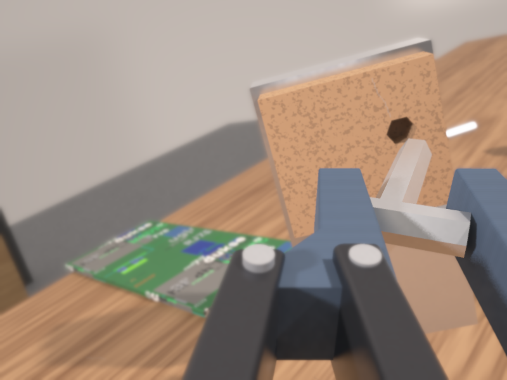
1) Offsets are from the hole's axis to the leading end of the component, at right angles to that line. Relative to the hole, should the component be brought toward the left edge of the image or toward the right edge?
It should be brought toward the left edge.
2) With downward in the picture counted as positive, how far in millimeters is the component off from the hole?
+2 mm
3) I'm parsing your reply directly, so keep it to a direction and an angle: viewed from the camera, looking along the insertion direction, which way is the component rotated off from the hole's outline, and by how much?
clockwise 16°
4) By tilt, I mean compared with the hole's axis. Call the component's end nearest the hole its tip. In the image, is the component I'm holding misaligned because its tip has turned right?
Yes
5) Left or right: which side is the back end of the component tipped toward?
Left
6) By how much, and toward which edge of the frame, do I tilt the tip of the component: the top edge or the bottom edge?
6° toward the bottom edge
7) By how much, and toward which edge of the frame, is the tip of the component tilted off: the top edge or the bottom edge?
6° toward the top edge
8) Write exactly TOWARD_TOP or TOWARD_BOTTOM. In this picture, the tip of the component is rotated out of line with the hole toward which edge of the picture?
TOWARD_TOP
